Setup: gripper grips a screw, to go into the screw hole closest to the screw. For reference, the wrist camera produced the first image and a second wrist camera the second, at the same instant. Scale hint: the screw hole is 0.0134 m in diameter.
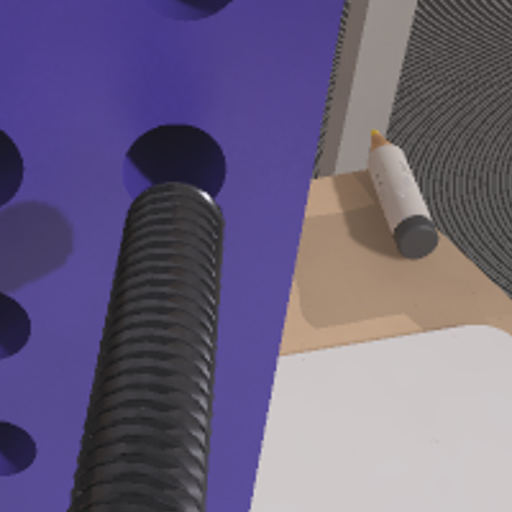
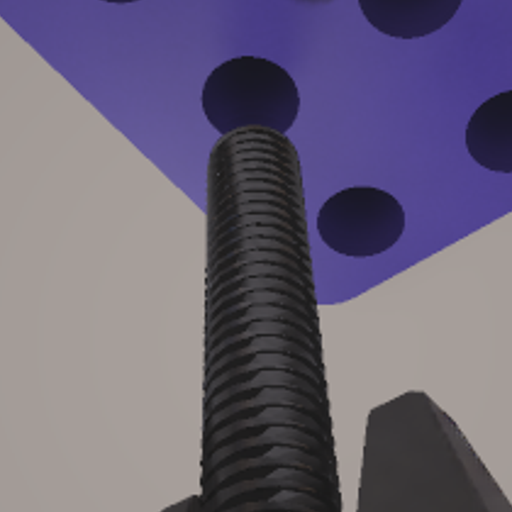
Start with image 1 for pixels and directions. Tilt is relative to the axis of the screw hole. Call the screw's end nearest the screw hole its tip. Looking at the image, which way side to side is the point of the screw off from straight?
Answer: Right
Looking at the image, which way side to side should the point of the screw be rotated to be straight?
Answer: Left
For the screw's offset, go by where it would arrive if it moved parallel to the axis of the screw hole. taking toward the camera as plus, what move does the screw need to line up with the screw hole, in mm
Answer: -1 mm
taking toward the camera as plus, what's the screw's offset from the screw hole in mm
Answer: +1 mm
